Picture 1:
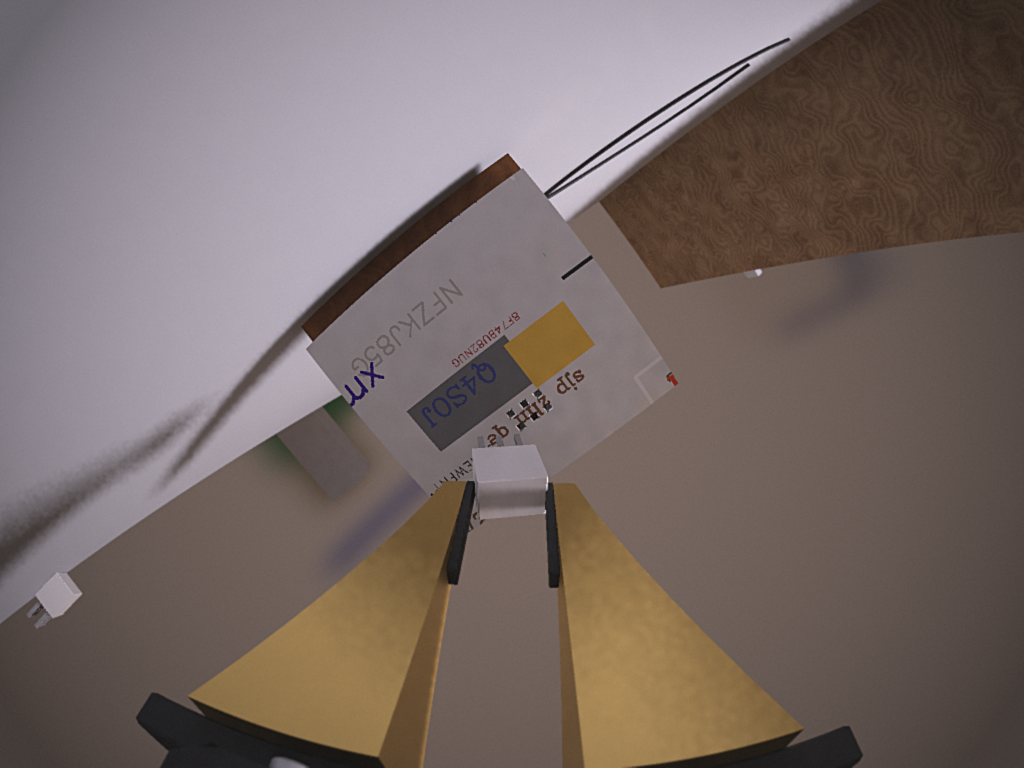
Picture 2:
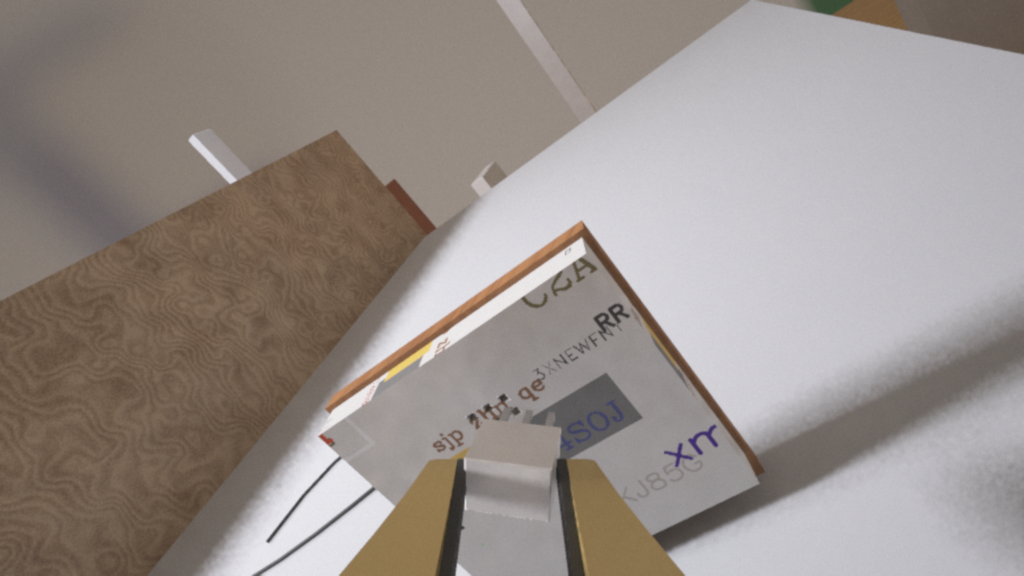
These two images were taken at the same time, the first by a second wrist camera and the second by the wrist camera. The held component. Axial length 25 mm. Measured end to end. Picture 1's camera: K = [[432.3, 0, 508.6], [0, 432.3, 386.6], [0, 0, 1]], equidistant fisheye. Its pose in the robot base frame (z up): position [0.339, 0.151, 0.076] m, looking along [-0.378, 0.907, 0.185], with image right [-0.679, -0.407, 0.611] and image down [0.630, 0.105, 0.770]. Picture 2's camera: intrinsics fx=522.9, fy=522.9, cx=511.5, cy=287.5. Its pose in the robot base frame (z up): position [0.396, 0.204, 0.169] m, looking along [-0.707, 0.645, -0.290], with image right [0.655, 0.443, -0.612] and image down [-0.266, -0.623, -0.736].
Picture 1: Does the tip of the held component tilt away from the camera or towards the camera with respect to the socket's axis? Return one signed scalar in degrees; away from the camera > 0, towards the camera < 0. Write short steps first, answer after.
If it were straight, the held component would be seen about 21° from end-on
It's seen about 31° from end-on
Its back end leans 31 - 21 = 10° away from the camera, so its tip points towards the camera
Answer: -10

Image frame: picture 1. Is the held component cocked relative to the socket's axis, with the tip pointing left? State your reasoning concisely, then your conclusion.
Tip at [498, 445]
20 mm back along its center line: [509, 486]
If it were straight, that would be at [496, 475]
The difference has a component of 11.8 px right
At about 4.17 px/mm, that's 11.8 / 4.17 = 2.8 mm
Its back end leans asin(2.8 / 20) = 8° that way, so its tip points left
Answer: Yes

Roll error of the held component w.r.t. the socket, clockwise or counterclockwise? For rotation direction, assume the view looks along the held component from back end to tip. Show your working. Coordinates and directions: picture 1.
Across its tip, its midline runs from [477, 446] to [518, 444]
Matched to the socket, that would run from [482, 457] to [514, 433]
So it's rolled about 38° clockwise
Answer: Clockwise

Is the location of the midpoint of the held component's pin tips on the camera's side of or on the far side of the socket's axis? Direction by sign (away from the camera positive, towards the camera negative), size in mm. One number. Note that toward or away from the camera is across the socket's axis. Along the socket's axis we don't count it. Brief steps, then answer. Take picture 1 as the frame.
Picture 1: tip at [498, 445], socket at [529, 410]
Picture 2: tip at [529, 423], socket at [493, 415]
Let g be the gap along the axis, d the offset away from picture 1's camera, and s the offset to the right in picture 1
s ≈ -9.5 mm
In picture 1 it looks 8.2 mm out along the axis: 0.29 g + 0.95 d + 0.12 s = 8.2
In picture 2 it looks 0.8 mm out along the axis: 0.61 g - 0.78 d + 0.13 s = 0.8
Solving: g = 11.4 mm, d = 6.3 mm
Answer: +6.3
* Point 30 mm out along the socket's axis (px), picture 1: [535, 446]
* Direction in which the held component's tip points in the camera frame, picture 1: [-0.15, -0.38, 0.91]
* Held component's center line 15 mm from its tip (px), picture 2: [517, 459]
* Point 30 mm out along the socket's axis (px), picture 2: [482, 507]
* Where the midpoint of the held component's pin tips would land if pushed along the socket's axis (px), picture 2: [530, 393]
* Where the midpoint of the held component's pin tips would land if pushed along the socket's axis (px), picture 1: [499, 432]

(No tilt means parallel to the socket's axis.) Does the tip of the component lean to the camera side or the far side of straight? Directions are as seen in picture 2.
It leans to the far side, by 8°.

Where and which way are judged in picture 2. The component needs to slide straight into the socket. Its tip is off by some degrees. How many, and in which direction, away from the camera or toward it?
8 degrees, away from the camera.
